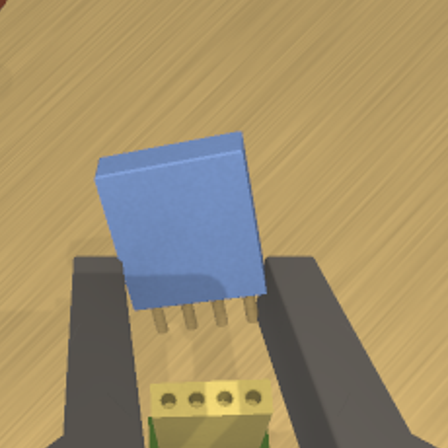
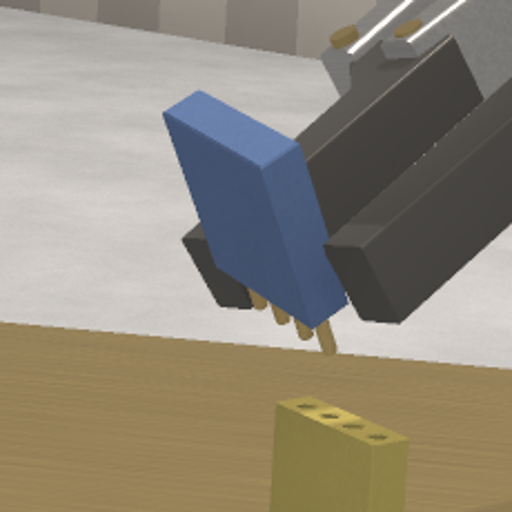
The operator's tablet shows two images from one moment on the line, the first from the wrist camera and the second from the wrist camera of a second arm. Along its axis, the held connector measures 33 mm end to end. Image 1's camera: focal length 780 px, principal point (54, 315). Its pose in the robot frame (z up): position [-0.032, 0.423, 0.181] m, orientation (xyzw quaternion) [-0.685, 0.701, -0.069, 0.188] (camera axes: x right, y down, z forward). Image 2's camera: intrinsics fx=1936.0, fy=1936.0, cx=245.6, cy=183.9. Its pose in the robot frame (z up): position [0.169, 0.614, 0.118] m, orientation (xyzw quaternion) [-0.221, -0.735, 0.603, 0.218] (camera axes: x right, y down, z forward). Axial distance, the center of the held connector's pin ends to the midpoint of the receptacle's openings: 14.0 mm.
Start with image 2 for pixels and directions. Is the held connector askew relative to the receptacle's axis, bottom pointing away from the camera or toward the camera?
away
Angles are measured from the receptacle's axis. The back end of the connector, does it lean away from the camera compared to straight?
No
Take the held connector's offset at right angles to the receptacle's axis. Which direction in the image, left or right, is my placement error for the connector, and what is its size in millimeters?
Left, 6.9 mm
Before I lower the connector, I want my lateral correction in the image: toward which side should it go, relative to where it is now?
The right.
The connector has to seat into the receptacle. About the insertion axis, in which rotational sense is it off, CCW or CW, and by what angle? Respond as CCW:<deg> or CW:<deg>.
CW:2
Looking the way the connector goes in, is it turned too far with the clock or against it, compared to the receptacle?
With it
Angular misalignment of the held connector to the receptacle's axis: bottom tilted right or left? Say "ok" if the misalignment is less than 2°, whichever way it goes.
right
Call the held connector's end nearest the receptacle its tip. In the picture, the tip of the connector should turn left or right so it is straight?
left
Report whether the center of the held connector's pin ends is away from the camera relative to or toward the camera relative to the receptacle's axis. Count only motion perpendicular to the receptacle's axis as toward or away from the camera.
toward
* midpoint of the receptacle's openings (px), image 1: (210, 398)
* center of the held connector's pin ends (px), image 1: (207, 324)
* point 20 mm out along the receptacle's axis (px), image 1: (212, 365)
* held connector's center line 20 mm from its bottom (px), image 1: (184, 228)
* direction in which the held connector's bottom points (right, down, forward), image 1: [0.29, 0.75, 0.59]
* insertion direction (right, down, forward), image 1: [0.17, 0.35, 0.92]
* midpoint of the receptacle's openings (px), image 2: (341, 420)
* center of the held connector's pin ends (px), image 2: (294, 327)
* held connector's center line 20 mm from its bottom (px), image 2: (255, 209)
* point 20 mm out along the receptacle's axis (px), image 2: (350, 276)
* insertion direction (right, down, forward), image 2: [-0.05, 0.98, 0.18]
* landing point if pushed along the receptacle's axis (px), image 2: (288, 429)
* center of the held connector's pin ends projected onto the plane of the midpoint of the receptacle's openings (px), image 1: (206, 350)
